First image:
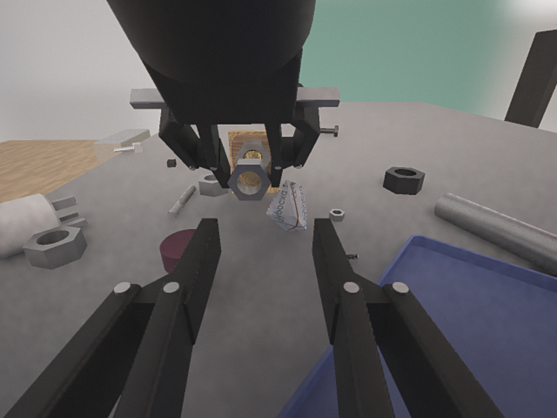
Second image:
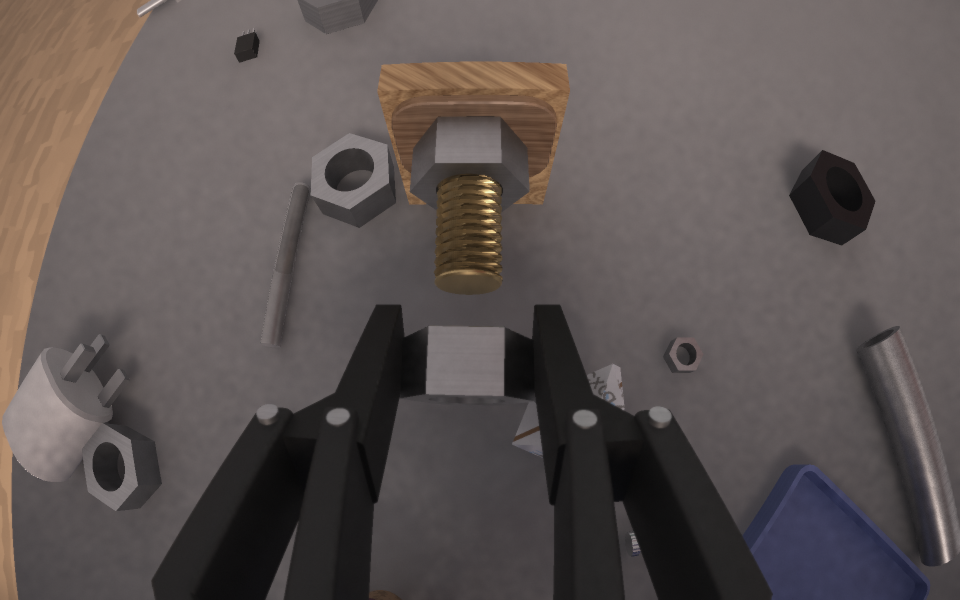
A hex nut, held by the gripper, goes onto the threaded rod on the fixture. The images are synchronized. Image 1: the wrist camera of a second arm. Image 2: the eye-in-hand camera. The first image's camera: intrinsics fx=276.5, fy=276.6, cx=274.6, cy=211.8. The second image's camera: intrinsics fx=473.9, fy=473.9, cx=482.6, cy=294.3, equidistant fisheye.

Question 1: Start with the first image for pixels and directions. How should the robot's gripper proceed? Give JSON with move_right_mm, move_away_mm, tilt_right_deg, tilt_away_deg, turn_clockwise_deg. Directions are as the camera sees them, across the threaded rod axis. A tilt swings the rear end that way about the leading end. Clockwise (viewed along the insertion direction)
{"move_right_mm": -0.4, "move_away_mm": -1.2, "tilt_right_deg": 1, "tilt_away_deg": 0, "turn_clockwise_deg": 0}
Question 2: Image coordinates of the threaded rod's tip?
(251, 169)
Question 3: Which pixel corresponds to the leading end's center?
(250, 176)
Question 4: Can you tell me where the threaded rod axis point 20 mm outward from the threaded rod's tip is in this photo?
(250, 176)
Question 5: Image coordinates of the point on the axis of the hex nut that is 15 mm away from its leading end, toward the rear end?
(249, 182)
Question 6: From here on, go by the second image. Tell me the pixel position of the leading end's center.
(468, 339)
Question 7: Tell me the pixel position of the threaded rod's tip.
(468, 285)
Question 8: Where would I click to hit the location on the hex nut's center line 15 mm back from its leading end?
(467, 393)
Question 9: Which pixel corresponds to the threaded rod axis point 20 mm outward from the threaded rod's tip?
(467, 355)
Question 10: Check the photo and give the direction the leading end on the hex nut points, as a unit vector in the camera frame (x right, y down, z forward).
[0.02, -0.95, 0.30]
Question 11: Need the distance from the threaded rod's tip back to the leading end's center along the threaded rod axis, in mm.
15.3 mm
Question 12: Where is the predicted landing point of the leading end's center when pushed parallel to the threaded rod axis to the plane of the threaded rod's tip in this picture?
(468, 286)
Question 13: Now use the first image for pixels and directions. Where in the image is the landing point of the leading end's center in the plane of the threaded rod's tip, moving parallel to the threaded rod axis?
(251, 170)
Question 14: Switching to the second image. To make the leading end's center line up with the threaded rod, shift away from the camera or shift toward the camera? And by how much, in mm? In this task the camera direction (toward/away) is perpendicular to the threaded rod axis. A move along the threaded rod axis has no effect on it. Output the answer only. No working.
Toward, 1.3 mm
